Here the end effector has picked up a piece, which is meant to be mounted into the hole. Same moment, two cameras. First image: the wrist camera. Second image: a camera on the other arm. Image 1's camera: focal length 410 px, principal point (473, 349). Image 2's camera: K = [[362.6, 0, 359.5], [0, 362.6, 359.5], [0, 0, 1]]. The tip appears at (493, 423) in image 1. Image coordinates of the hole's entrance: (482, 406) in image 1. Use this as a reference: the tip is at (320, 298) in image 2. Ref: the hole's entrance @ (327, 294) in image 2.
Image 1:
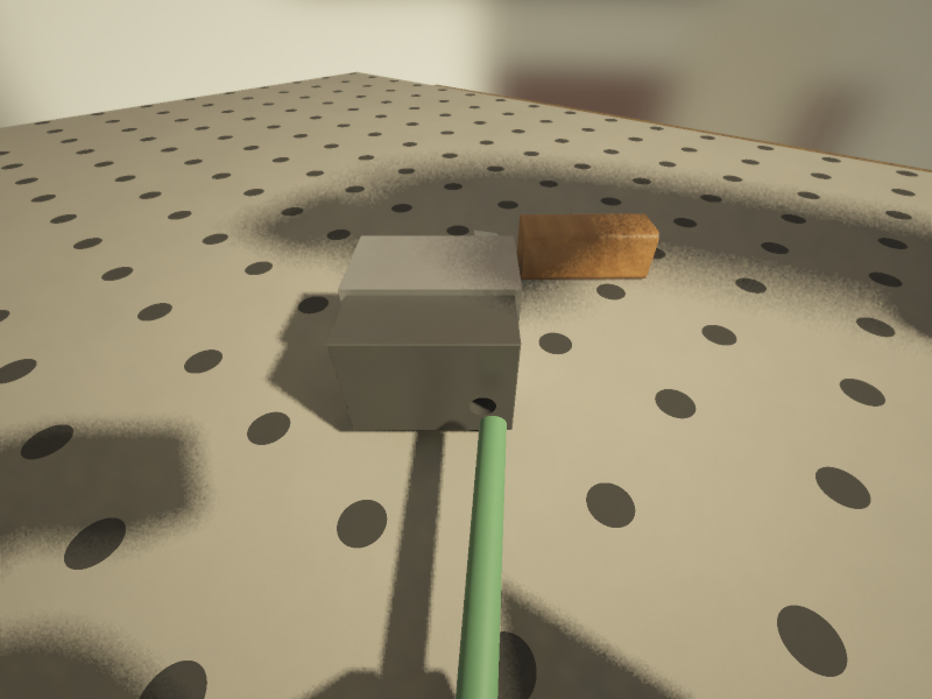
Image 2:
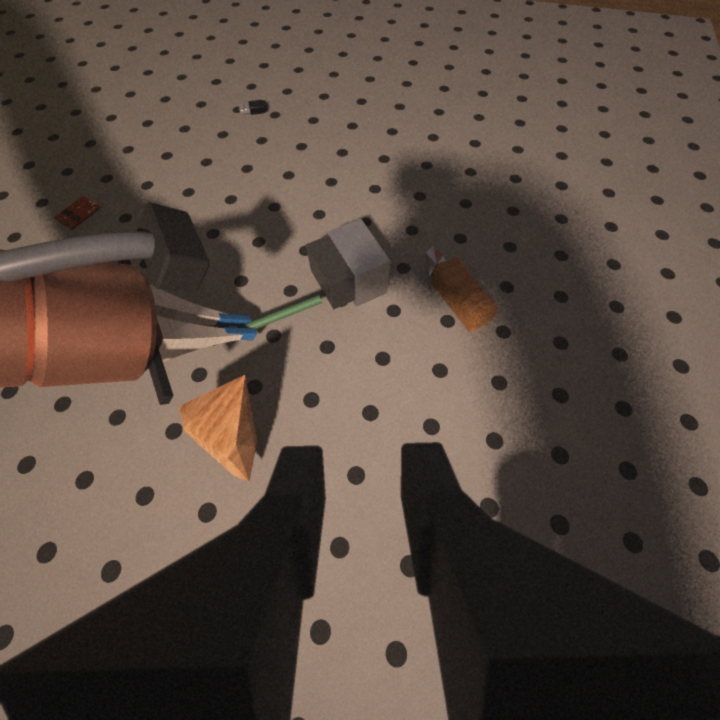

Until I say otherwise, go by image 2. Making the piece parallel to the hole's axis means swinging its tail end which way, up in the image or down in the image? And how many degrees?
Down, 2 degrees

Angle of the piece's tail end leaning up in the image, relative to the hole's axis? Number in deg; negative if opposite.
+2

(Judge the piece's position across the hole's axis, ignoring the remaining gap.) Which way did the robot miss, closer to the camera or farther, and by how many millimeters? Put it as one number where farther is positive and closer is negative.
-3.2 mm

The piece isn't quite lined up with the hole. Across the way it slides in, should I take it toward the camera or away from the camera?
away
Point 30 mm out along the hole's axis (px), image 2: (295, 308)
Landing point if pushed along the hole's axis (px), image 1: (492, 401)
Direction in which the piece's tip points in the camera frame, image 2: [0.92, -0.38, 0.09]
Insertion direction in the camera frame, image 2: [0.89, -0.42, 0.18]
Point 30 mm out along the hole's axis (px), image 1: (485, 506)
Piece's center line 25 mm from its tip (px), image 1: (487, 517)
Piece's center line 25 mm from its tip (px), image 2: (292, 309)
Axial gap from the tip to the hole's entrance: 7.8 mm

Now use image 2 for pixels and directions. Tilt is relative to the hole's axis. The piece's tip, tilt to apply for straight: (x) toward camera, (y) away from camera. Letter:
y
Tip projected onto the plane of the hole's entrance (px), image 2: (328, 295)
